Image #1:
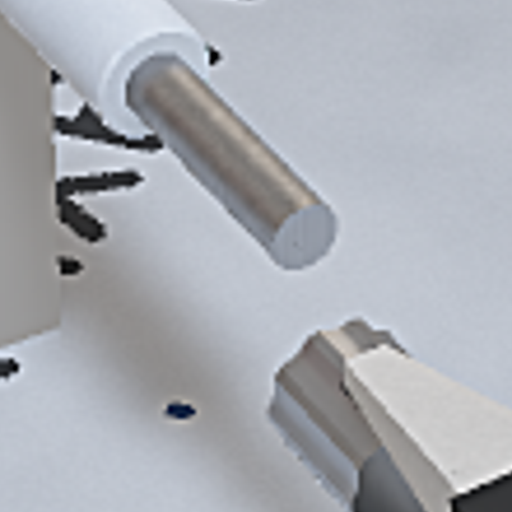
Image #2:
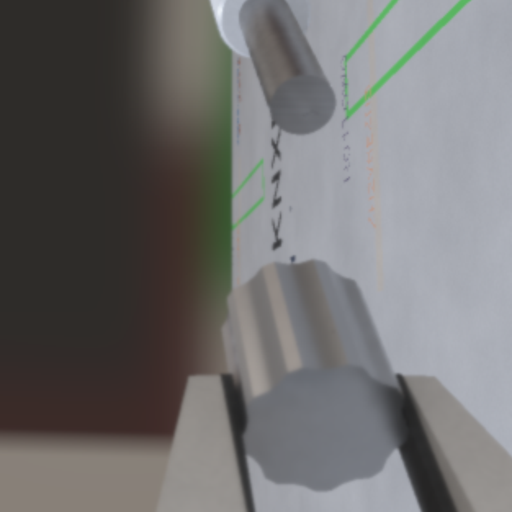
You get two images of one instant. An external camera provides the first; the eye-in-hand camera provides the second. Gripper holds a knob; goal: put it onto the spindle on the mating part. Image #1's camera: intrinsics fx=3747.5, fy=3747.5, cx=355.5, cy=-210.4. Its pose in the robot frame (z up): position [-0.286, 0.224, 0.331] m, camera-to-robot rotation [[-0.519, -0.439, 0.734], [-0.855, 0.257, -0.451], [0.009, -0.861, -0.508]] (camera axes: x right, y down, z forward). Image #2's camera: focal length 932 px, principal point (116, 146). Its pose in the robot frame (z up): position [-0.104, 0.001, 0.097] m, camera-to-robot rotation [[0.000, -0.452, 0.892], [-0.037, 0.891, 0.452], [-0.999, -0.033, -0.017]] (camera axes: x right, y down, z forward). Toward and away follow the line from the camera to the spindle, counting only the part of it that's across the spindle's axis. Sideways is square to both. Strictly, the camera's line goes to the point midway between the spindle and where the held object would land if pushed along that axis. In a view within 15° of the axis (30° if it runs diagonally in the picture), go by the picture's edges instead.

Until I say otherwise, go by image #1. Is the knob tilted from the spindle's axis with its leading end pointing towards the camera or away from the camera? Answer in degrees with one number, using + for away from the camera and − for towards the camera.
0.0
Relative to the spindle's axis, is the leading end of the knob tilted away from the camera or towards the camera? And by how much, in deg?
0.0°
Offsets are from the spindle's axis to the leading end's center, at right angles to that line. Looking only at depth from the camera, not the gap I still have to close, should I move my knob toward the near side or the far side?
Toward the far side.
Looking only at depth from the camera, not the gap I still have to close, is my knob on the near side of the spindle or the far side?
It's on the near side.
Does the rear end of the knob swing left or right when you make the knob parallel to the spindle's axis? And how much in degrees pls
0.0°
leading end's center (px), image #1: (330, 382)
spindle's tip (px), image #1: (305, 237)
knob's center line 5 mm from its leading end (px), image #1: (355, 408)
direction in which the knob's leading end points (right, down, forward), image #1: [-0.52, -0.44, 0.73]
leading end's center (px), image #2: (293, 317)
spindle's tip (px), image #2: (302, 105)
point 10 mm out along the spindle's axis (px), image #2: (317, 139)
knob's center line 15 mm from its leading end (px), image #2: (319, 413)
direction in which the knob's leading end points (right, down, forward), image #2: [0.00, -0.45, 0.89]
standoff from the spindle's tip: 27.8 mm
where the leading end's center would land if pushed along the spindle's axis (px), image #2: (259, 192)
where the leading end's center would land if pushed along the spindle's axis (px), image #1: (202, 243)
